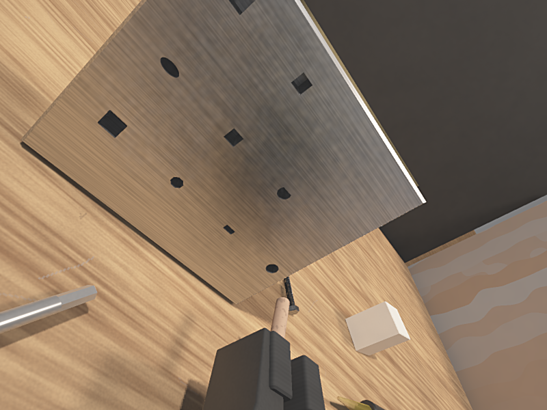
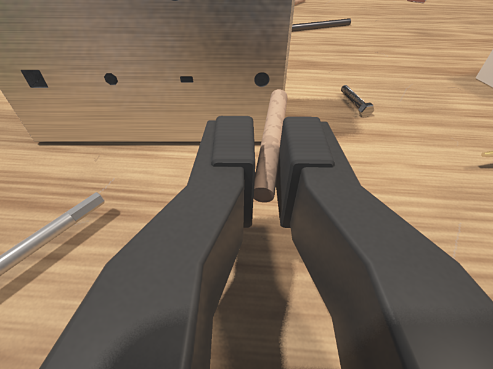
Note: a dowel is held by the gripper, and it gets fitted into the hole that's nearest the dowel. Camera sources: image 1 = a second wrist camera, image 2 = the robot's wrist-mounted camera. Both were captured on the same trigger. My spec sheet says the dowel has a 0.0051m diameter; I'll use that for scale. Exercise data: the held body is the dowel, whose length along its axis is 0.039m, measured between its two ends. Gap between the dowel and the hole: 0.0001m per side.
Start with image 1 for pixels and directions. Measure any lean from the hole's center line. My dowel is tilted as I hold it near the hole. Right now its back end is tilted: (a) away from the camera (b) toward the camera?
b
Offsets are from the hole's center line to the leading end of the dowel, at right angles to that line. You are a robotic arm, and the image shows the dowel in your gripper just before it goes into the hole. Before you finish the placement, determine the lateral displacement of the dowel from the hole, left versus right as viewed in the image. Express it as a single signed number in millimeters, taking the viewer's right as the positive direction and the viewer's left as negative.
+4.1 mm
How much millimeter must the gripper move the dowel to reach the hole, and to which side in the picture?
4.1 mm to the left
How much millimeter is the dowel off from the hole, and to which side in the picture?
4.1 mm to the right
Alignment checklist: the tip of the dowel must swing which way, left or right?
left
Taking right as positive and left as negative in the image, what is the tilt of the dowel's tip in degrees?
8°
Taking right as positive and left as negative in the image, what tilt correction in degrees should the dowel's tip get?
-8°
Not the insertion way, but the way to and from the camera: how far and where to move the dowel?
2.5 mm closer to the camera
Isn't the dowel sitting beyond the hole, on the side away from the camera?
Yes
